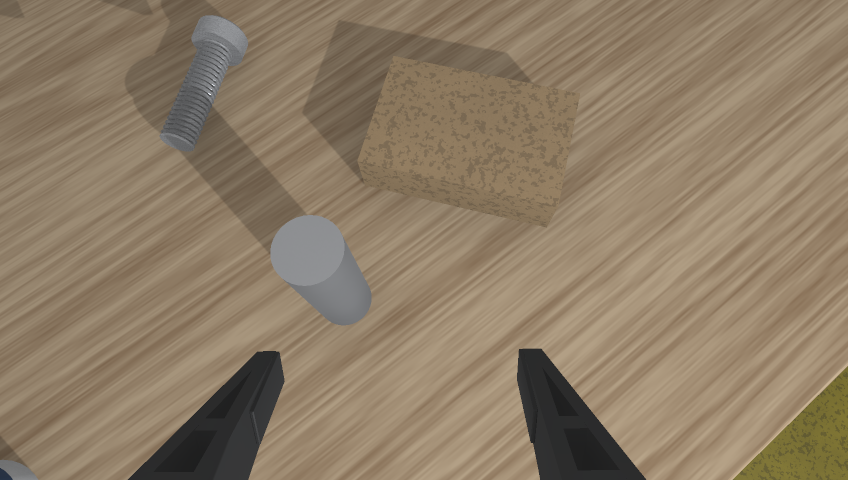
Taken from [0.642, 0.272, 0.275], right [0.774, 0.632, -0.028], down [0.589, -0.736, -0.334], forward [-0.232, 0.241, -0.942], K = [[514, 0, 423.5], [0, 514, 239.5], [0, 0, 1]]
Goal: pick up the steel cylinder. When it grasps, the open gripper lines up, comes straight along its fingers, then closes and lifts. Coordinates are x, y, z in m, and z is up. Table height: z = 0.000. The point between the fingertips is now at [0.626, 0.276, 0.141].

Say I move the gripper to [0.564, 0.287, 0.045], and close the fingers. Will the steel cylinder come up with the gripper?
Yes

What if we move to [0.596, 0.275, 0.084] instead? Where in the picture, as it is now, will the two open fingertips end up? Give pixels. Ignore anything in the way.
[269, 333] and [429, 332]

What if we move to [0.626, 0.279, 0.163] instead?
[261, 345] and [539, 343]

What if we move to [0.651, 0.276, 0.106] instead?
[372, 430] and [568, 429]

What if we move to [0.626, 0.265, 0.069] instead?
[315, 409] and [472, 408]
